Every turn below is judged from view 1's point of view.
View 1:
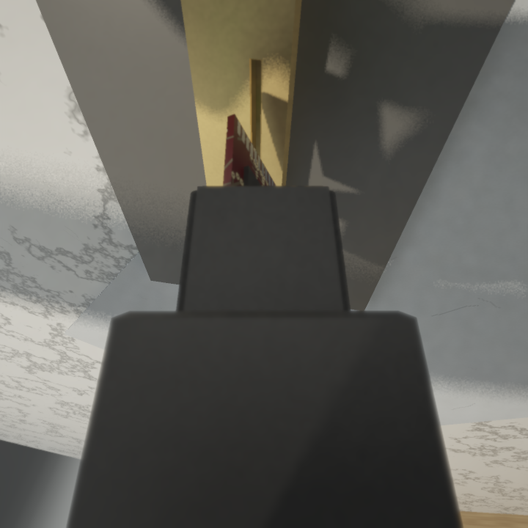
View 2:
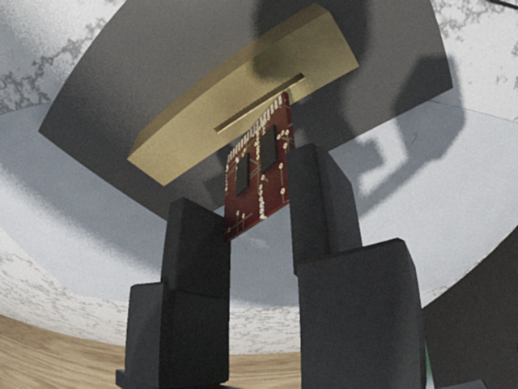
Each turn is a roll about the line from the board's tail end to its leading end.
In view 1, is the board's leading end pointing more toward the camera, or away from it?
Away
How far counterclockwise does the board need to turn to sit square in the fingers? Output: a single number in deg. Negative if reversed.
-23.0
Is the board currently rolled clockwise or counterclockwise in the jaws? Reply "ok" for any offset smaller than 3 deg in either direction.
Counterclockwise
